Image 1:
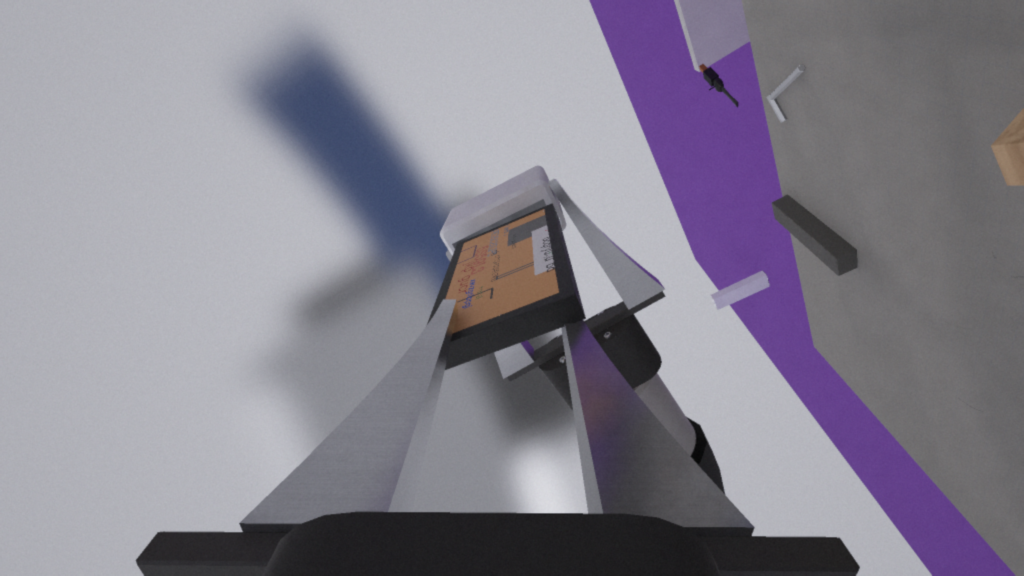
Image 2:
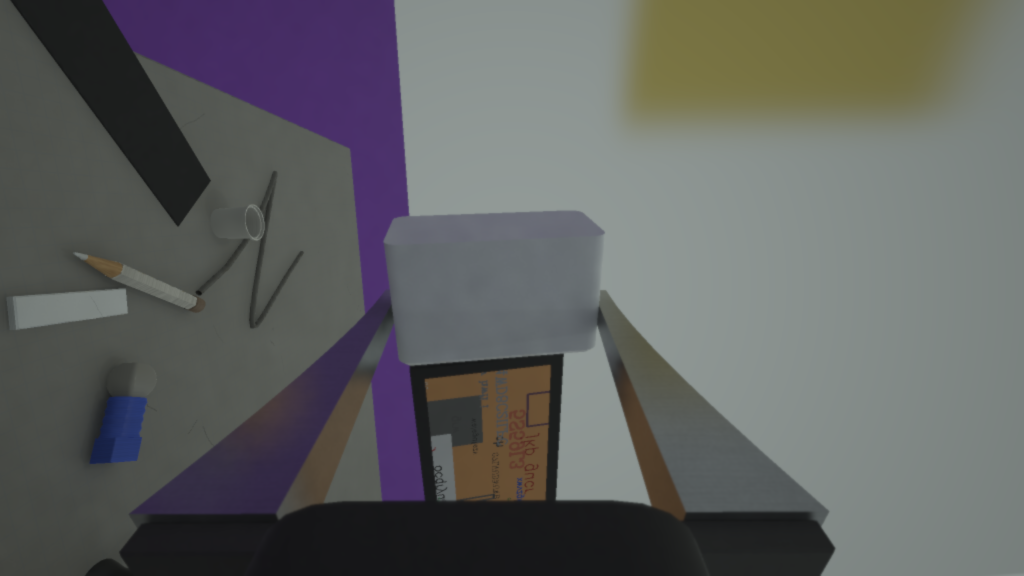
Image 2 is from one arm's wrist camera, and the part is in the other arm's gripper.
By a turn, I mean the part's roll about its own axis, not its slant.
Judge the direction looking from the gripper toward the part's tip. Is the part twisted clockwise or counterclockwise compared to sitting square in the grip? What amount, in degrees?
Counterclockwise, 24 degrees
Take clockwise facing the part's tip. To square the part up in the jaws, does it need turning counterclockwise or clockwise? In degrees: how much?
Counterclockwise, 24 degrees
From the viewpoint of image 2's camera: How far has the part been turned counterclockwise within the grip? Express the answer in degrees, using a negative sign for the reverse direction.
-24
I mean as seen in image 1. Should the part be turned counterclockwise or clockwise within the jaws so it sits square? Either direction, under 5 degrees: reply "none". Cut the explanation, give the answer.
Clockwise
